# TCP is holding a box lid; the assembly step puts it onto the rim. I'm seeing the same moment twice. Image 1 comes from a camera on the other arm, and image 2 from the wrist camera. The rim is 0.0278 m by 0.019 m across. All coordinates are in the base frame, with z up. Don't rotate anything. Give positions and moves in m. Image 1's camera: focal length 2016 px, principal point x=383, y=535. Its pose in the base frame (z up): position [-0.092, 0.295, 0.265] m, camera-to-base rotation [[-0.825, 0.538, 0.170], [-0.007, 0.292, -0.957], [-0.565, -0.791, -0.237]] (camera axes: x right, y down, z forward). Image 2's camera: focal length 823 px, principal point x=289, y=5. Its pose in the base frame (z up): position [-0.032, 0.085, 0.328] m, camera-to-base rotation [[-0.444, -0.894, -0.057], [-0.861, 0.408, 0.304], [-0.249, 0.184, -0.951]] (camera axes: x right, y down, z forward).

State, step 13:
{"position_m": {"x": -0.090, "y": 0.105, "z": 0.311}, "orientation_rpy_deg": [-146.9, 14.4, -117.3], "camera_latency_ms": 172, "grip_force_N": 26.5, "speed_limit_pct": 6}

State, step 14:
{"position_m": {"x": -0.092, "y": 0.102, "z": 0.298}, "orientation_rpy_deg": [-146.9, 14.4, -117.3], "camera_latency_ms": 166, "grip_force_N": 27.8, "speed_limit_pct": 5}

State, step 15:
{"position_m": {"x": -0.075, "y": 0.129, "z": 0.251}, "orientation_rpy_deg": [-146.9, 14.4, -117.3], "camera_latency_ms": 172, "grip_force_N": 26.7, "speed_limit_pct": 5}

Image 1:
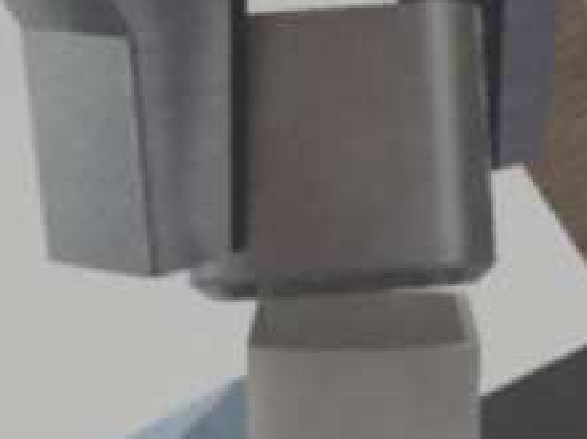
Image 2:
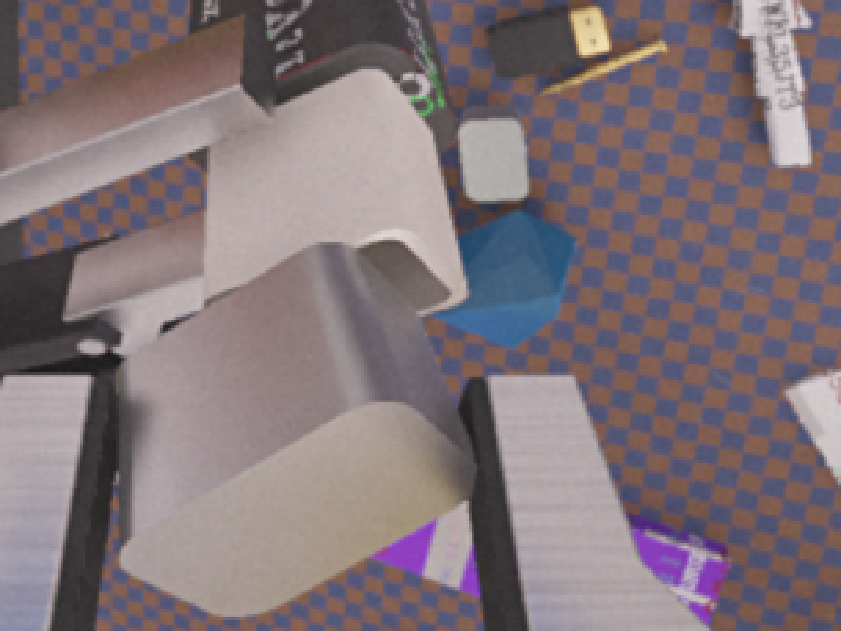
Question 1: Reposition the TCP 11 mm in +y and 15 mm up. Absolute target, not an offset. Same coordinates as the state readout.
{"x": -0.075, "y": 0.140, "z": 0.266}

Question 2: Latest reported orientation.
[-146.9, 14.4, -117.3]

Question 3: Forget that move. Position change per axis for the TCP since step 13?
{"x": 0.015, "y": 0.024, "z": -0.060}

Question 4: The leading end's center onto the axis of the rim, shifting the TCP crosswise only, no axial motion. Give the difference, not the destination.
{"x": -0.001, "y": -0.008, "z": -0.001}
